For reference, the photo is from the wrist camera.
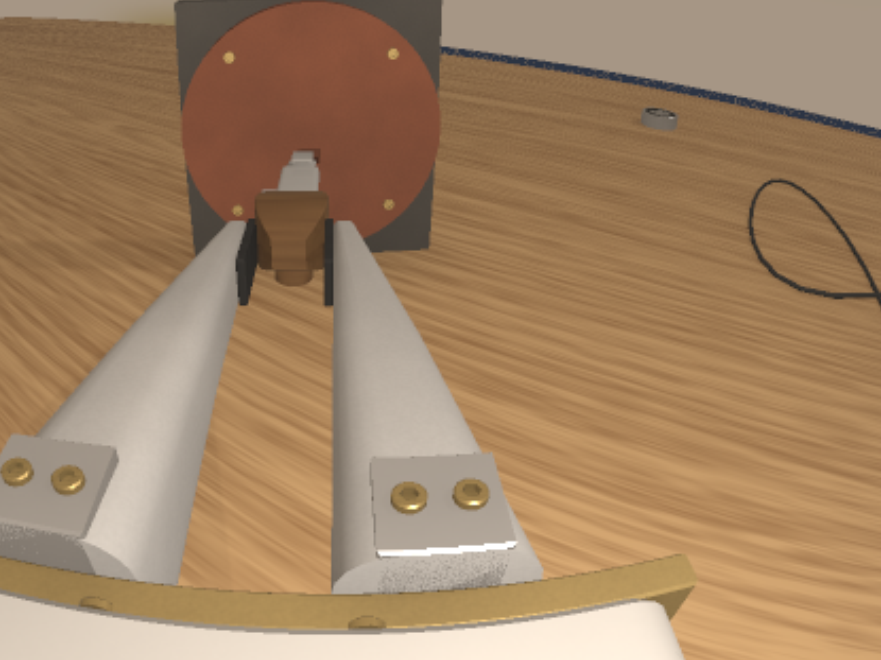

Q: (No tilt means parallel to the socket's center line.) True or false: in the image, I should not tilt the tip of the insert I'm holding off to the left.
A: False
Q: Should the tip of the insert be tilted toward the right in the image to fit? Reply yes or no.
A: no
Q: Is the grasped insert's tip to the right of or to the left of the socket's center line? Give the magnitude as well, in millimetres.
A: 2.2 mm left
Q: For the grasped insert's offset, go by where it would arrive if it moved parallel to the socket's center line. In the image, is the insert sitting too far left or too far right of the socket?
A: Left
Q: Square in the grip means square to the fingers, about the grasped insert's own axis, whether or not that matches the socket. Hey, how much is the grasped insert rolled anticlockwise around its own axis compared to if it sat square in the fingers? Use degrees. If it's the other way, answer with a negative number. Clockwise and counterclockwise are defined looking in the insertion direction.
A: 0.0
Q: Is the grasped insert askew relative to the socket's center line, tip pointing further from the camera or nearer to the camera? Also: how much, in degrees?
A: 2.0 deg further
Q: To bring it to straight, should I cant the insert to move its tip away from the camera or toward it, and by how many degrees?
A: Tip toward the camera, 2.0°
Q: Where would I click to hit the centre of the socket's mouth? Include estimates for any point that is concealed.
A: [308, 156]
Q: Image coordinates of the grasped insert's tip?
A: [303, 157]
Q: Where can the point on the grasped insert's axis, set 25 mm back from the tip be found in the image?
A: [300, 178]
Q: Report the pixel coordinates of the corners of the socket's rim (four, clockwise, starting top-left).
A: [296, 149], [319, 148], [319, 163], [297, 163]
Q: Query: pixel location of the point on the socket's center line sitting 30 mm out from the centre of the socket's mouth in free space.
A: [313, 183]
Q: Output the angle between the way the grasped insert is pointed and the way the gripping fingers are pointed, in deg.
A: 0.0
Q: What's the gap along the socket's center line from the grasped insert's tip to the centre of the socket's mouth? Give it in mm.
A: Unclear at this size: roughly 0 to 6 mm. A closer look would help.
